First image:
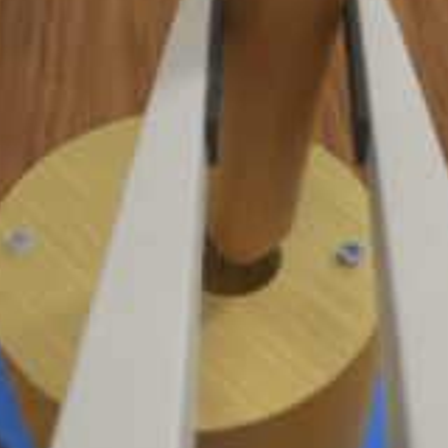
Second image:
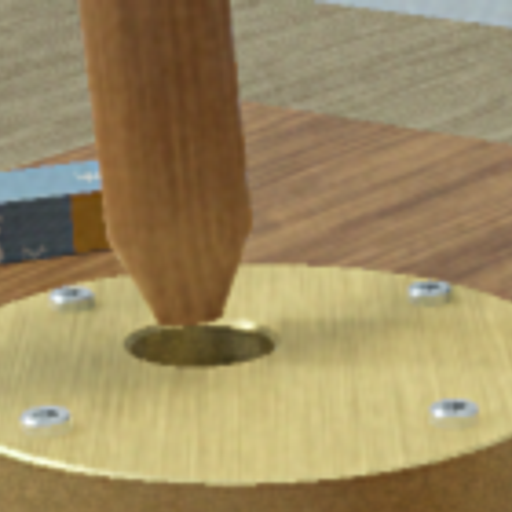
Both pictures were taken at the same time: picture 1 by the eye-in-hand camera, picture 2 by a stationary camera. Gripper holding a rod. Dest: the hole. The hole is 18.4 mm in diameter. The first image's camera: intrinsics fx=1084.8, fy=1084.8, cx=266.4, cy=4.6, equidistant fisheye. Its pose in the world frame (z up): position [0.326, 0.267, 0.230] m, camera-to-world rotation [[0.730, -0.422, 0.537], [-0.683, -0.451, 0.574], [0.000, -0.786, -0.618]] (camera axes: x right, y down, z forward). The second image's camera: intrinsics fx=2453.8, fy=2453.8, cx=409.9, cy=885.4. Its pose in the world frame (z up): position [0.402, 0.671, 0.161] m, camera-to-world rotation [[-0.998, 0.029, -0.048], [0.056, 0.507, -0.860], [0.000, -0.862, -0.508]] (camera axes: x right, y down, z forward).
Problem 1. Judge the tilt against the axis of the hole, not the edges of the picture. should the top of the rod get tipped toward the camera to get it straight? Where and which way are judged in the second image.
yes
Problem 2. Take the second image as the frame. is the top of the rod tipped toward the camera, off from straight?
no
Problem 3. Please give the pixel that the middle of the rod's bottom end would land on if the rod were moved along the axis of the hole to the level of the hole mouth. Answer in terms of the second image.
(190, 339)
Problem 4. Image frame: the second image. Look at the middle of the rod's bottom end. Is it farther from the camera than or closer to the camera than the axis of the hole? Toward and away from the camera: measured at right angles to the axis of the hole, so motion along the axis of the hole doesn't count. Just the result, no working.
farther
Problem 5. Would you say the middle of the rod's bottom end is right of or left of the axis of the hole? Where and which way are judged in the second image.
left
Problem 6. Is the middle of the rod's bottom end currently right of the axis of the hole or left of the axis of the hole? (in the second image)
left
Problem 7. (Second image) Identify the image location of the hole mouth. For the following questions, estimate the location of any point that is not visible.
(202, 341)
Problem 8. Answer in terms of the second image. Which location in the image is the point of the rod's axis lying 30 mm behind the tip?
(161, 69)
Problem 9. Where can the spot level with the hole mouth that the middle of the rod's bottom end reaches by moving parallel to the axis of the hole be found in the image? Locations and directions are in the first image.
(240, 256)
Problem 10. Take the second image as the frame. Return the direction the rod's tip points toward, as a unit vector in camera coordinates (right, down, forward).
[0.08, 0.91, 0.41]
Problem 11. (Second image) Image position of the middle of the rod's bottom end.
(189, 318)
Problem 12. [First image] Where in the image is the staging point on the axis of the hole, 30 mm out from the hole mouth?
(228, 150)
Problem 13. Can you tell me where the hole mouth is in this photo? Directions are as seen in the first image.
(231, 257)
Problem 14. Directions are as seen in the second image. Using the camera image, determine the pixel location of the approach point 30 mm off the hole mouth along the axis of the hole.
(191, 97)
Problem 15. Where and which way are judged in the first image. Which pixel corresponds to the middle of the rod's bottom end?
(240, 247)
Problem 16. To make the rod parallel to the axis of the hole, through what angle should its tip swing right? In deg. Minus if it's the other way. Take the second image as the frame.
-4
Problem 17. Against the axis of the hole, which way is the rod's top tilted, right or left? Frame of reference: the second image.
left
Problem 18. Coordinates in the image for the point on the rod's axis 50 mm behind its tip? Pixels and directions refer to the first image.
(273, 60)
